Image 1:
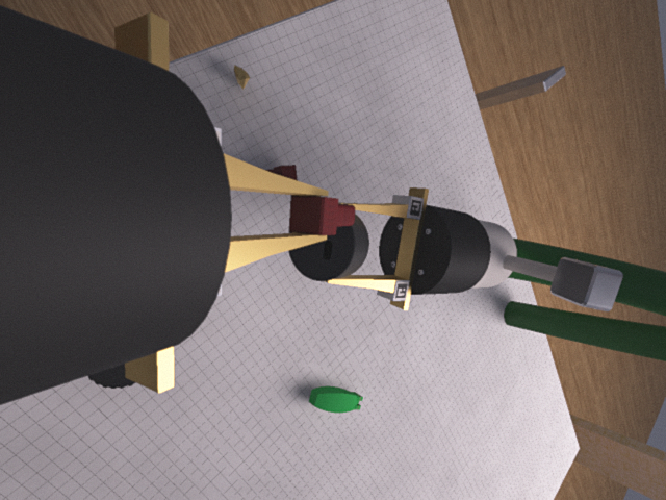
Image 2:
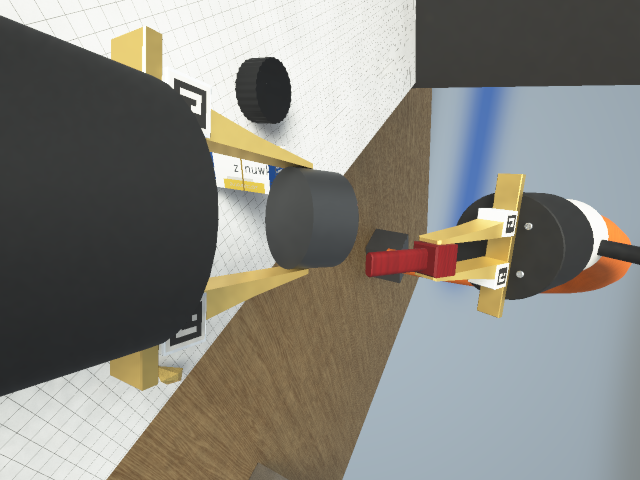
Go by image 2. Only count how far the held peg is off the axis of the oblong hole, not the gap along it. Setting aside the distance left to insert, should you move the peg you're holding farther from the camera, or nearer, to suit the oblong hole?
Farther
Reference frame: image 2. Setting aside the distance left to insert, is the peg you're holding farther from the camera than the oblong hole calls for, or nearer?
Nearer
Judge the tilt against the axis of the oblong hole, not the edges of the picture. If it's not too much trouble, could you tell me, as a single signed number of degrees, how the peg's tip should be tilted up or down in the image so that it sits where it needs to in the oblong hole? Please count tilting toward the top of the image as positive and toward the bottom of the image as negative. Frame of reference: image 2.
+2.4°
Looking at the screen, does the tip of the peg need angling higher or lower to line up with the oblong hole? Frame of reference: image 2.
Higher
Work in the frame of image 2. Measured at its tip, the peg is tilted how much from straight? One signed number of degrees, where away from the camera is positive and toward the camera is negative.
+2.2°
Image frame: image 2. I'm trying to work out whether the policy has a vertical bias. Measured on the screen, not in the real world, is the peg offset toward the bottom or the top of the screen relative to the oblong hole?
Bottom
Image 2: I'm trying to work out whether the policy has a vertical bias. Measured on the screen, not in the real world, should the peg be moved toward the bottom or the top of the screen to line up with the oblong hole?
Top
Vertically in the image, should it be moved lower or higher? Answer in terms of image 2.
Higher
